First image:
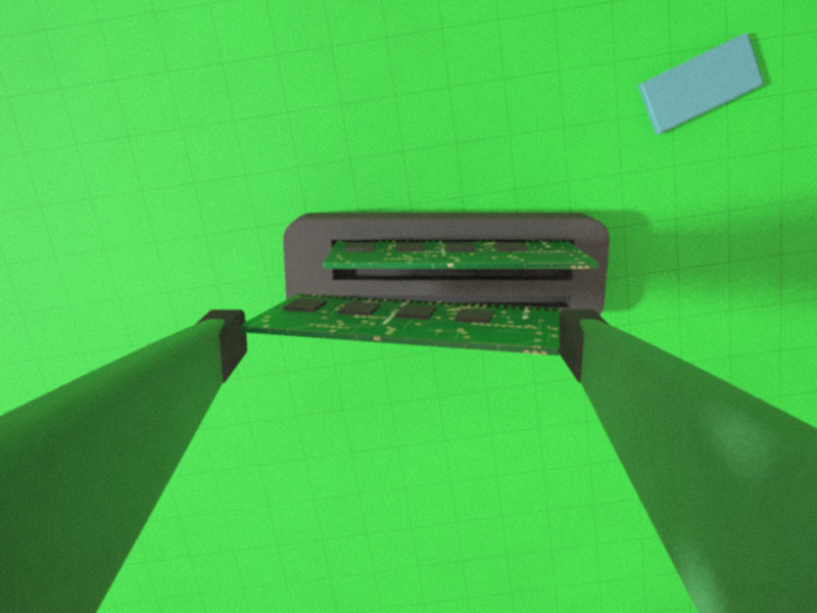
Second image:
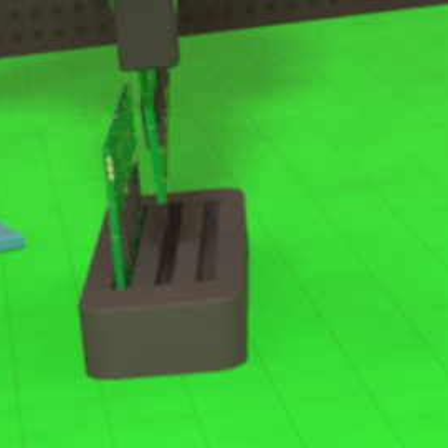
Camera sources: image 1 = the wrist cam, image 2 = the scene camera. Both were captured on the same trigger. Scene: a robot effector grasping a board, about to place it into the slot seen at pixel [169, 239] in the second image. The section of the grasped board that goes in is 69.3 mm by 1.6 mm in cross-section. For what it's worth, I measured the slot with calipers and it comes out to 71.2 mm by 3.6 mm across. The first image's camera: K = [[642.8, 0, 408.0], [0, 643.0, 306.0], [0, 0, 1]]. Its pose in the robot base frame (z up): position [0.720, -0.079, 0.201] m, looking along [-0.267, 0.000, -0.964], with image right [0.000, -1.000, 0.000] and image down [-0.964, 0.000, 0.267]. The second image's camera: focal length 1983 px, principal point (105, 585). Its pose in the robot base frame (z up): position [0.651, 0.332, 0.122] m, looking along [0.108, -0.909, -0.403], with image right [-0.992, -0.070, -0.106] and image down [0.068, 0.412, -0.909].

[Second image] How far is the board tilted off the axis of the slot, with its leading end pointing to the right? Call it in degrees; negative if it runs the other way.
+3
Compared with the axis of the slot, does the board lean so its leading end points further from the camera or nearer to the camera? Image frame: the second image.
further
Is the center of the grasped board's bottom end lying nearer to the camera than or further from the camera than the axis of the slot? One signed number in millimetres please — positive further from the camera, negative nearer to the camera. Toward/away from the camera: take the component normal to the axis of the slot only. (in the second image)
-9.5
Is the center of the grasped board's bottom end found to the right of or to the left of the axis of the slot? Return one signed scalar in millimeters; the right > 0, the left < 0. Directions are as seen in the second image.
+1.3
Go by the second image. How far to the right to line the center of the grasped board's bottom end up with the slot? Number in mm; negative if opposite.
-1.3
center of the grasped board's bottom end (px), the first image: (423, 303)
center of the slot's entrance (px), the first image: (452, 274)
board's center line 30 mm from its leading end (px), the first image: (393, 334)
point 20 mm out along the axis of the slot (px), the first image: (457, 290)
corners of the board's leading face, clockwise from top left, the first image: (302, 293), (554, 307), (554, 314), (303, 299)
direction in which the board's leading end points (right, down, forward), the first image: [0.23, -0.23, 0.95]
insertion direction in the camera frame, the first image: [0.00, -0.27, 0.96]
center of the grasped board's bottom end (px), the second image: (165, 128)
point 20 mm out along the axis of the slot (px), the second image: (160, 148)
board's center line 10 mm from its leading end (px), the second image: (158, 83)
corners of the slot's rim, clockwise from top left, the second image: (168, 202), (183, 200), (171, 283), (153, 285)
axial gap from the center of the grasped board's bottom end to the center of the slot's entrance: 26.0 mm
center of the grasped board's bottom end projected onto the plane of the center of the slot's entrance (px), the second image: (176, 250)
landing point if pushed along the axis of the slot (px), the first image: (421, 280)
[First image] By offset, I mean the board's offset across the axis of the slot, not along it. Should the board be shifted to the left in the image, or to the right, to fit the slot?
It should be shifted to the right.
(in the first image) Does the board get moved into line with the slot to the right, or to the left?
right
